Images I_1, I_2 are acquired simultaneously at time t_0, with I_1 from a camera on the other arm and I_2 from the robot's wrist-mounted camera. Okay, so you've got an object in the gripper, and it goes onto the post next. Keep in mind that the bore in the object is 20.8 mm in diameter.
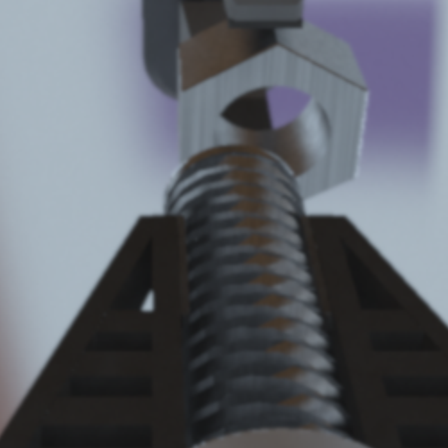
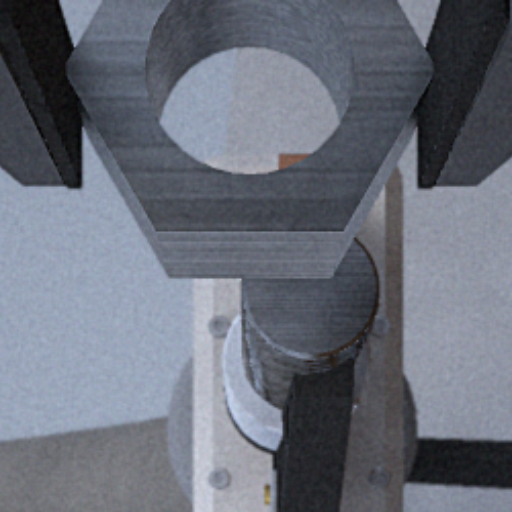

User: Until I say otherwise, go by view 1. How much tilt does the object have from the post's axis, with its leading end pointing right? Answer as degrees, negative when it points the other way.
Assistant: 0
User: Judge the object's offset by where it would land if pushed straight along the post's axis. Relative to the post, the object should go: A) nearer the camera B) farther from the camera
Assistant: A
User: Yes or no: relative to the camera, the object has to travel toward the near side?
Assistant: Yes
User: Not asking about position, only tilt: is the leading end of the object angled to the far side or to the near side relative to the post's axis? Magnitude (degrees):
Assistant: 0°
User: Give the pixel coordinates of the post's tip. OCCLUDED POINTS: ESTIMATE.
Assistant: [231, 197]
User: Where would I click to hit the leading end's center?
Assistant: [271, 136]
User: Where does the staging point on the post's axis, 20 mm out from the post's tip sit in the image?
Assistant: [221, 120]
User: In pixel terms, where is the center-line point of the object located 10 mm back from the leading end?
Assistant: [265, 105]
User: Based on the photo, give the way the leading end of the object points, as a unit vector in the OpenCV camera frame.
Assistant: [0.00, 0.46, -0.89]
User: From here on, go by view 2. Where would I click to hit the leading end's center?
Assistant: [249, 138]
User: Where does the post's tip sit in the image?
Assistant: [311, 288]
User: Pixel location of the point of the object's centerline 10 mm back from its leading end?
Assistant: [249, 100]
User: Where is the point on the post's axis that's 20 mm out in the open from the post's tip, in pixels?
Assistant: [320, 244]
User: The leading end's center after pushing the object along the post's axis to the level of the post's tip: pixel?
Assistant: [249, 219]
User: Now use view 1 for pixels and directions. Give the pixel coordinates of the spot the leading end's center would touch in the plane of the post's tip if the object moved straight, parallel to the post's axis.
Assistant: [294, 243]
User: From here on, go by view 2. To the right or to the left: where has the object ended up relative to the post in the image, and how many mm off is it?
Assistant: To the left, 9.4 mm
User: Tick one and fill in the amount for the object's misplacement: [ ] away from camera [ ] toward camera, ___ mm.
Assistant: Away from camera, 8.9 mm
